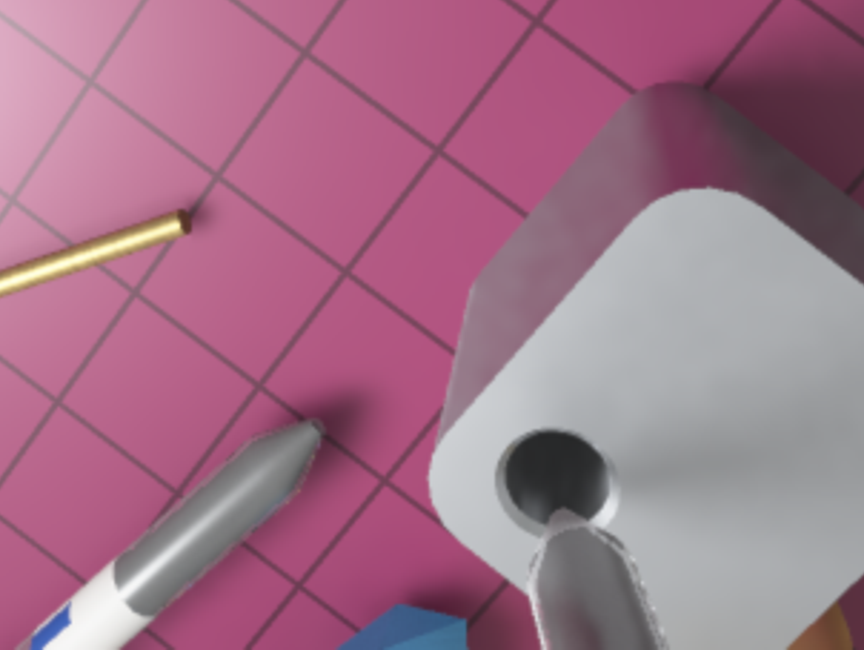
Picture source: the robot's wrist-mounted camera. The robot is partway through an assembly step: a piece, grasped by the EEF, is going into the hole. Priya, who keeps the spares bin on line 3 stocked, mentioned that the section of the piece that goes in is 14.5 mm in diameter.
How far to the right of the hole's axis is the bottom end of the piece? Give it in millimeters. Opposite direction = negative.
1.0
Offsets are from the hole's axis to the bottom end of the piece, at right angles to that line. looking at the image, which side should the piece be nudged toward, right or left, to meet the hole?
left
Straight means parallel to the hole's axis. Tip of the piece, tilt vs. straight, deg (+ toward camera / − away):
-3.5°
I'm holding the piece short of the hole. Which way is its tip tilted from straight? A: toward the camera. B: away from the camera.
B
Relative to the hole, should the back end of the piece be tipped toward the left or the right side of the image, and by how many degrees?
Toward the left side, 12.0 degrees
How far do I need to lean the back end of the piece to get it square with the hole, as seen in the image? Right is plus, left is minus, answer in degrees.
-12.0°
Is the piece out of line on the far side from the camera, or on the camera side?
On the far side from the camera, 0.8 mm.
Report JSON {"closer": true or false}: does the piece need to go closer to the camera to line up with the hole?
{"closer": true}
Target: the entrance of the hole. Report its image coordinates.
x=556, y=485
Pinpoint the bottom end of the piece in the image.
x=562, y=520
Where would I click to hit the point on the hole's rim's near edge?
x=558, y=436
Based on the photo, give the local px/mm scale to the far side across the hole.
6.2
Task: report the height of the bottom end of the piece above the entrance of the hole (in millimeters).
7.0 mm
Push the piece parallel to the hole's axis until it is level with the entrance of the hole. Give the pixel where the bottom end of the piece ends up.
x=563, y=490
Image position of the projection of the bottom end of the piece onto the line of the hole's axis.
x=555, y=514
